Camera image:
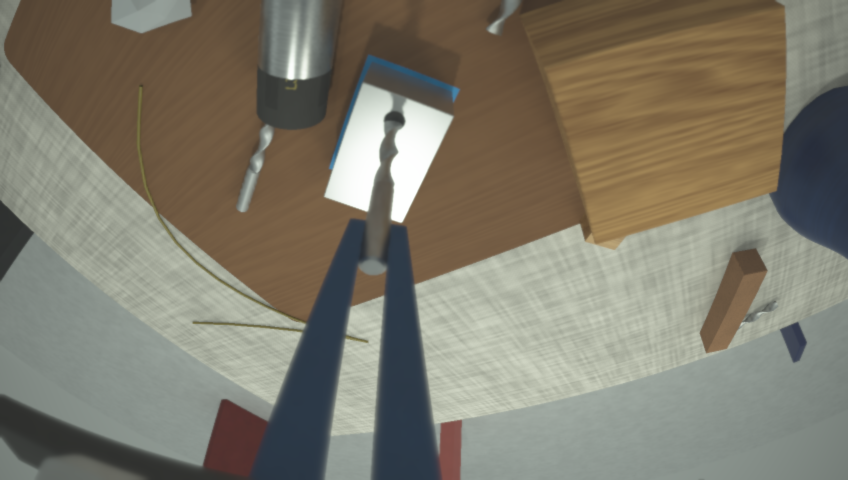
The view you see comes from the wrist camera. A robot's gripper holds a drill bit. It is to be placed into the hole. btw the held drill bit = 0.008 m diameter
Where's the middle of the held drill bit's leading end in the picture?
(393, 124)
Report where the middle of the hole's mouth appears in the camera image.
(394, 121)
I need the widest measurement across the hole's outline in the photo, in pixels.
21 px
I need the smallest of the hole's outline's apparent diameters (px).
19 px
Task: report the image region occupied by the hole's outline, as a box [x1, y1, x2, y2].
[384, 111, 405, 130]
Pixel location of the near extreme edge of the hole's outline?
(396, 111)
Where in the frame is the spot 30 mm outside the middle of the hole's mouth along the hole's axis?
(387, 156)
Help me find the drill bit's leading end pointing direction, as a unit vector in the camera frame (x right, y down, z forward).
[0.02, -0.71, 0.71]
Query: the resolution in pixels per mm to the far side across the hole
2.1
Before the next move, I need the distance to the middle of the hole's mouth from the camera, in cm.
18.3 cm
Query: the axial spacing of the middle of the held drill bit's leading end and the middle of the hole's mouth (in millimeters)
1.8 mm
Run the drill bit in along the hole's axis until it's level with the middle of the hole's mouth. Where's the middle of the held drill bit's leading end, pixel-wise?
(393, 122)
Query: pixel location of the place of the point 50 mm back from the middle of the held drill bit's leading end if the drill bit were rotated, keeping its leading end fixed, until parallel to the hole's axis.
(379, 192)
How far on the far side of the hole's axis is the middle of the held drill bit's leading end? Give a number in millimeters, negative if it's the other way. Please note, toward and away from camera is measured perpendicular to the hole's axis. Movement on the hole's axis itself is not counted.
0.9
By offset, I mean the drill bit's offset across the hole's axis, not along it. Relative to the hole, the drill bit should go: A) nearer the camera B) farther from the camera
A
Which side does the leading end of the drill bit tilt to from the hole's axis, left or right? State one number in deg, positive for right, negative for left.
-1
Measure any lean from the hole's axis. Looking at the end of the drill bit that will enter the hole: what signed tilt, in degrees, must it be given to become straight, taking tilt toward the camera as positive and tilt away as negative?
-4°
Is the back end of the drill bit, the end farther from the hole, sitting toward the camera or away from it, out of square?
Away from it
